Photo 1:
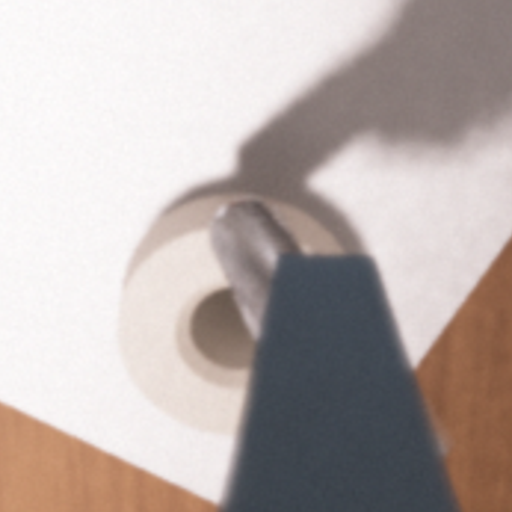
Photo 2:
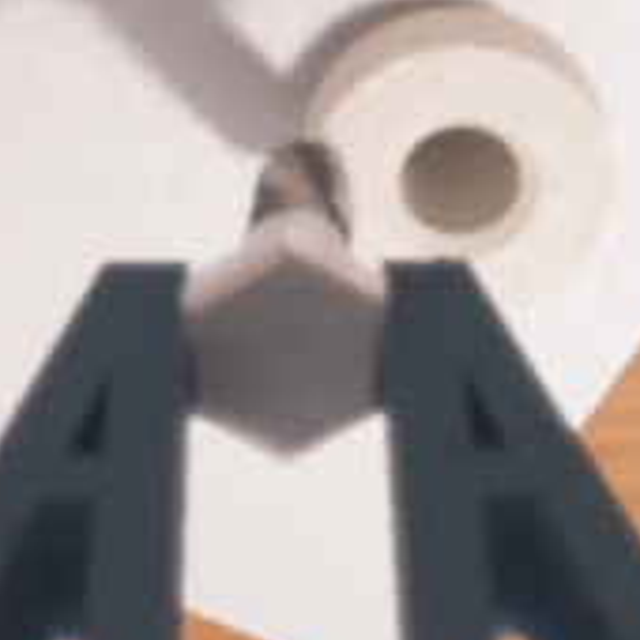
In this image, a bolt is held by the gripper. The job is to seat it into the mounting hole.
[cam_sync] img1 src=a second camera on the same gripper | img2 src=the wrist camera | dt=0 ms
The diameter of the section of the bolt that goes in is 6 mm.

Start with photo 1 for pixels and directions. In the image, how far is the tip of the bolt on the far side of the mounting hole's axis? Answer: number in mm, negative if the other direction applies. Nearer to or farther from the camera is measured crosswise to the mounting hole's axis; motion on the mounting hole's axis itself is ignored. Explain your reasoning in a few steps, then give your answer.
Photo 1: tip at (247, 232), mounting hole at (237, 335)
Photo 2: tip at (305, 187), mounting hole at (460, 189)
Let g be the gap along the axis, d the offset away from photo 1's camera, and s the offset to the right in photo 1
s ≈ 0.3 mm
In photo 1 it looks -7.5 mm out along the axis: 0.5 g + 0.86 d = -7.5
In photo 2 it looks -9.0 mm across the axis (right is positive): 0.98 d + 0.19 s = -9.0
Solving: g = 0.9 mm, d = -9.2 mm
Answer: -9.2
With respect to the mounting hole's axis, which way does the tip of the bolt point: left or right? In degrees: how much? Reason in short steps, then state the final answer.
Tip at (247, 232)
10 mm back along its center line: (280, 292)
If it were straight, that would be at (243, 299)
The difference has a component of 36.3 px right
At about 14.58 px/mm, that's 36.3 / 14.58 = 2.5 mm
Its rear end leans asin(2.5 / 10) = 14° that way, so its tip points left
Answer: Left, 14°
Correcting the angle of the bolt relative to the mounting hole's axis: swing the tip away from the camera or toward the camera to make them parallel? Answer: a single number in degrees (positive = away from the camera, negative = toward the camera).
-3
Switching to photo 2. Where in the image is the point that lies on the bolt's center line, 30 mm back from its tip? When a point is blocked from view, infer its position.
(286, 342)
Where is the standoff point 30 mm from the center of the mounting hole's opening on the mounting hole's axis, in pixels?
(499, 484)
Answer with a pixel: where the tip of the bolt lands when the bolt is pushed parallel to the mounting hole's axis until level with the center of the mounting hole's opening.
(305, 180)
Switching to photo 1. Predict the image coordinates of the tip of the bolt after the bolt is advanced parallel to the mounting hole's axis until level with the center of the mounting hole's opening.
(247, 227)
